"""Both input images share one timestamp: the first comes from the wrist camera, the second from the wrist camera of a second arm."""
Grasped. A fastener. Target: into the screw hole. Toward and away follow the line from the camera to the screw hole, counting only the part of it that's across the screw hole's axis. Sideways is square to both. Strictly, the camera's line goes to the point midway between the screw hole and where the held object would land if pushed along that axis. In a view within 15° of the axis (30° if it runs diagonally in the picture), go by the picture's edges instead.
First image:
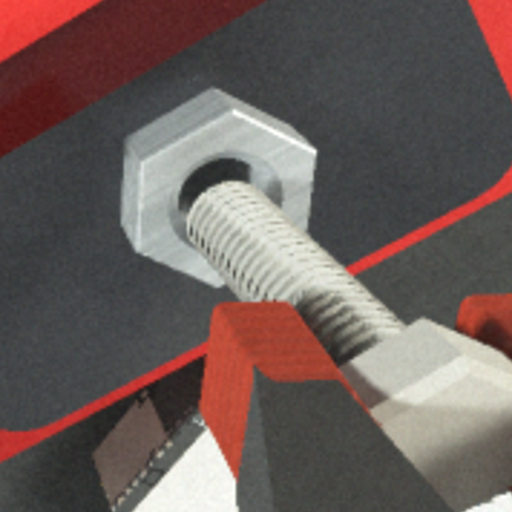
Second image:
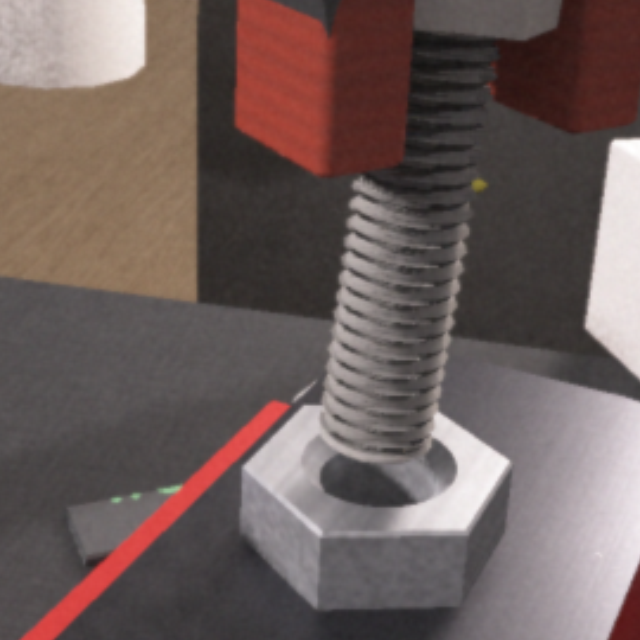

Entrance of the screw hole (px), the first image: [225, 203]
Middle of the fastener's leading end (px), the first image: [225, 217]
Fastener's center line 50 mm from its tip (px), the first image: [443, 442]
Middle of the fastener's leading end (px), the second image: [374, 437]
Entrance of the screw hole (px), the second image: [379, 462]
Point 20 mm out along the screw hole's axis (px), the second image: [391, 289]
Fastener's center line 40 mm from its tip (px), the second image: [435, 54]
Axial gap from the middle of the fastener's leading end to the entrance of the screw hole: 3.6 mm
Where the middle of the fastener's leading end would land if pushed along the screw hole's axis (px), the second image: [372, 467]
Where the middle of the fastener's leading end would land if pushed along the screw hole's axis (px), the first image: [217, 206]
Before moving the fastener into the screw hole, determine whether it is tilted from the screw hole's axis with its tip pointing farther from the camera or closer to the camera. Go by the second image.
Closer
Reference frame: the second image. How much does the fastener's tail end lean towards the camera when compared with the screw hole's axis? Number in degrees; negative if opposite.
-3.7
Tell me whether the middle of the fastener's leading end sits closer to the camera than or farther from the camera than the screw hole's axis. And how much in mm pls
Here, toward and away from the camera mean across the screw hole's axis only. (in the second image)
Closer, 1.0 mm
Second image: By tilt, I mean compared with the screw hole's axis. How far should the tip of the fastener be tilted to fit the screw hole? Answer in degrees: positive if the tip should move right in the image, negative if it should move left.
+4.7°
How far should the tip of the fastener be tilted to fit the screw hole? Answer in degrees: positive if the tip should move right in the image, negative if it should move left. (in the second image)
+4.7°
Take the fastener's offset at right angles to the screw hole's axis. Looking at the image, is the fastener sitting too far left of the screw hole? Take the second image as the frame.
Yes
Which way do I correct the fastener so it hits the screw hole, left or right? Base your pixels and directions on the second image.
right
